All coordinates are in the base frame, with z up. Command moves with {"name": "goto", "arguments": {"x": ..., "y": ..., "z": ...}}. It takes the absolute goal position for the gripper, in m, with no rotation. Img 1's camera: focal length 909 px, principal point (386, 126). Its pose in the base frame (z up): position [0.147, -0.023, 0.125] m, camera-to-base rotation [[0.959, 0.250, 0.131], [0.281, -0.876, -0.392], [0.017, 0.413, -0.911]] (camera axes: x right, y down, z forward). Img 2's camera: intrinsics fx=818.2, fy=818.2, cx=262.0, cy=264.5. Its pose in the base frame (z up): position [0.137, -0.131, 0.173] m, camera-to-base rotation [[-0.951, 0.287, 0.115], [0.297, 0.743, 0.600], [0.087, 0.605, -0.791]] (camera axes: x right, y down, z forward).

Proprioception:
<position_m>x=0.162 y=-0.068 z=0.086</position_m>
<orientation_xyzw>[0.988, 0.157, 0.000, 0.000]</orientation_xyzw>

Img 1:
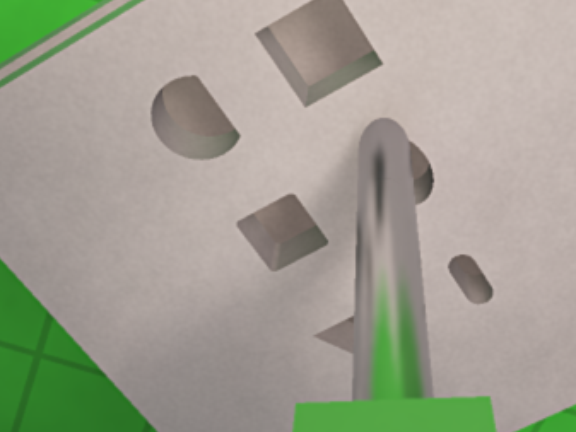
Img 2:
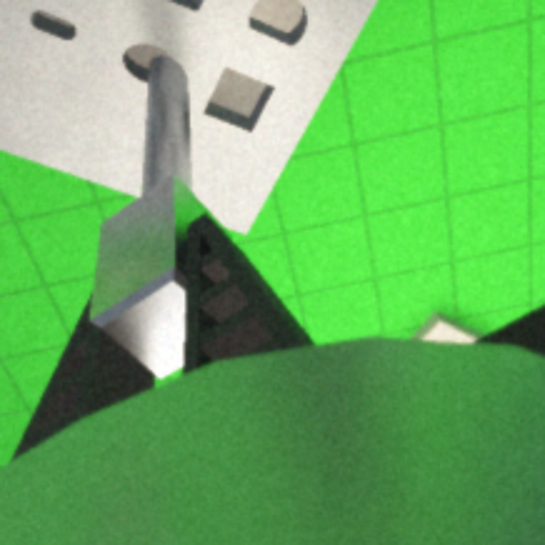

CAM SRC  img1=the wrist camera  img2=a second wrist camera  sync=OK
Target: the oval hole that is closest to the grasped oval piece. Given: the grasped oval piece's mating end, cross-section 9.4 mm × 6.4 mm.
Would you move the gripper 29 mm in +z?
{"name": "goto", "arguments": {"x": 0.162, "y": -0.068, "z": 0.115}}
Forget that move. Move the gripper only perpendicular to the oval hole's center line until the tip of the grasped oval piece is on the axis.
{"name": "goto", "arguments": {"x": 0.165, "y": -0.071, "z": 0.086}}
